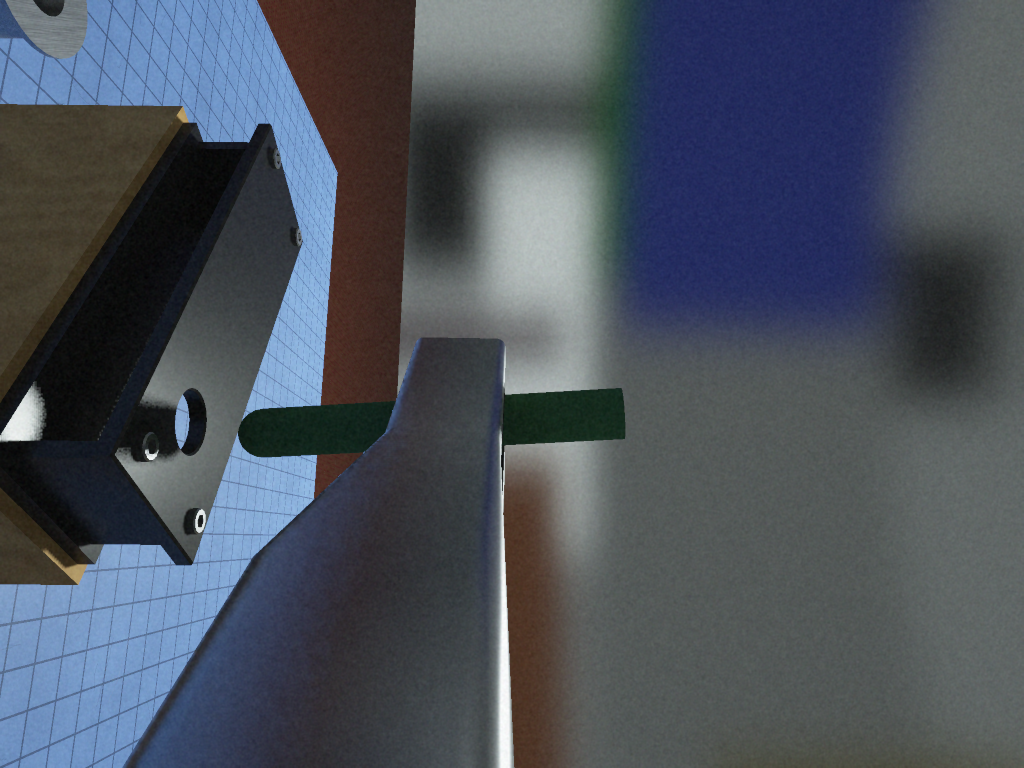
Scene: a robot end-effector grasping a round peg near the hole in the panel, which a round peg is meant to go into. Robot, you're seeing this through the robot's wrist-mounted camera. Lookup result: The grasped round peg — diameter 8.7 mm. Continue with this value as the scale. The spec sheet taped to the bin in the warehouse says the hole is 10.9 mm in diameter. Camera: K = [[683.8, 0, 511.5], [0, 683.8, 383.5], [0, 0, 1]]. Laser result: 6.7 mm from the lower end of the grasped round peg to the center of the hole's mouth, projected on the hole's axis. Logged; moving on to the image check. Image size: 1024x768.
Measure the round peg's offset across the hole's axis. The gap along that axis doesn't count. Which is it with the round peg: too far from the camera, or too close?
Too far from the camera, 4.7 mm.
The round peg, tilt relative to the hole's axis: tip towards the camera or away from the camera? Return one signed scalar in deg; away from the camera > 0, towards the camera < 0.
+5
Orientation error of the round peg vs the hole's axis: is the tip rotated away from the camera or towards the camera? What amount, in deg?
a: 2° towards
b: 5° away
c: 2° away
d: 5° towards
b
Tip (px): [241, 434]
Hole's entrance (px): [191, 421]
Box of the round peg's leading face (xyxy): [235, 423, 246, 445]
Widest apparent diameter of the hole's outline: 64 px
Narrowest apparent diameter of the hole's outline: 30 px
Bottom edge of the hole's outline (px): [190, 453]
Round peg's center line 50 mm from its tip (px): [522, 418]
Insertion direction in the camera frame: [-1.00, -0.01, 0.00]
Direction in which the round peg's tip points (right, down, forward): [-0.99, 0.06, 0.09]
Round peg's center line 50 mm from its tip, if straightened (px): [523, 437]
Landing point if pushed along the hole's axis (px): [203, 433]
